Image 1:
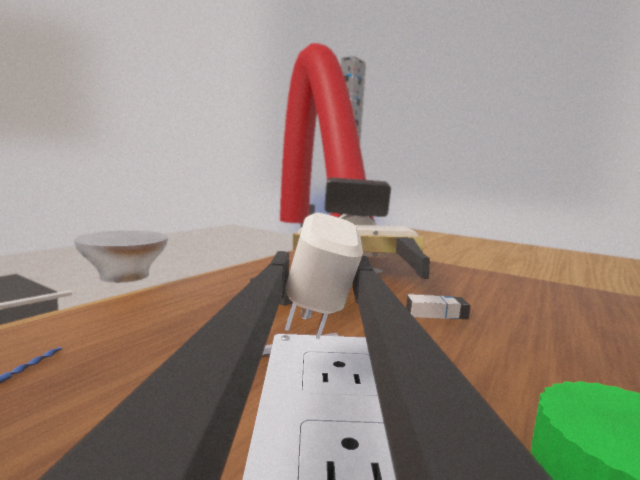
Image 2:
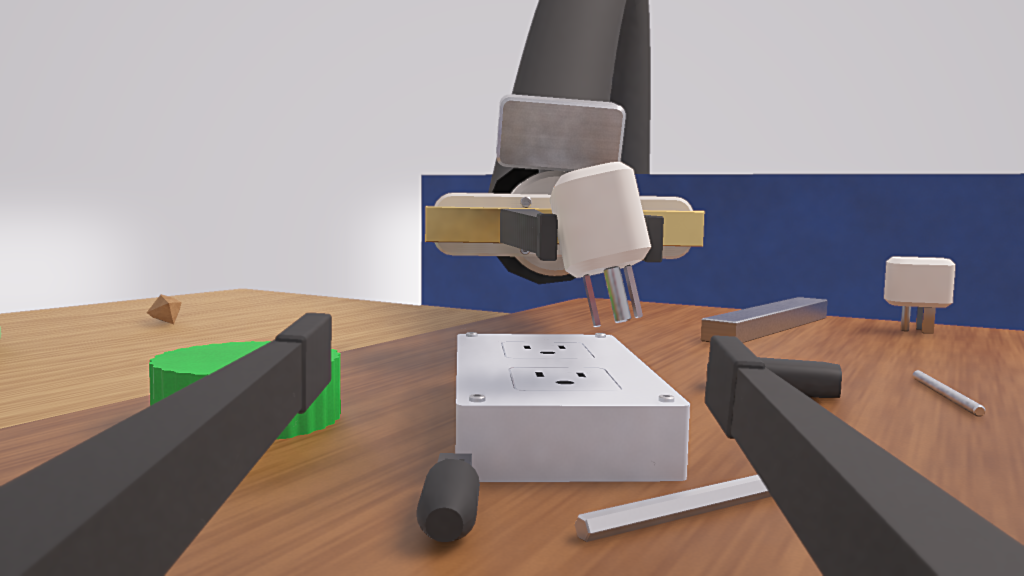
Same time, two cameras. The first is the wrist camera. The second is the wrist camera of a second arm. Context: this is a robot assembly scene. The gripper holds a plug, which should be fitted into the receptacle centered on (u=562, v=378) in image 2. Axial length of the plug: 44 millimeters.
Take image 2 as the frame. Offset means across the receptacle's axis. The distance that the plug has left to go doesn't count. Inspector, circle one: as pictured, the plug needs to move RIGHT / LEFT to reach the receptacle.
Left

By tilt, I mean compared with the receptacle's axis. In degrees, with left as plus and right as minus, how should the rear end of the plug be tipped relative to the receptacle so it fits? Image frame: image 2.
-14°

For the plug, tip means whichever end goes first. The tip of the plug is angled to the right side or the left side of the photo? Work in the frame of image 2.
It is angled to the right side.

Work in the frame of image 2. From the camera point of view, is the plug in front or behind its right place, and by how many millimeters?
In front, 2.5 mm

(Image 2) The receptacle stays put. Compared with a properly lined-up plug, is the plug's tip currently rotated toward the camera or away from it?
The tip is rotated 8° toward the camera.

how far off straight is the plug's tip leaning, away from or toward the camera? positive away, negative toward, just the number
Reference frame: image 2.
-8°

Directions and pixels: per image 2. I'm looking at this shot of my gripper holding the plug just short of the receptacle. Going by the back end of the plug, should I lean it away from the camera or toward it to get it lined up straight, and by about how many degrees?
Toward the camera, 8°
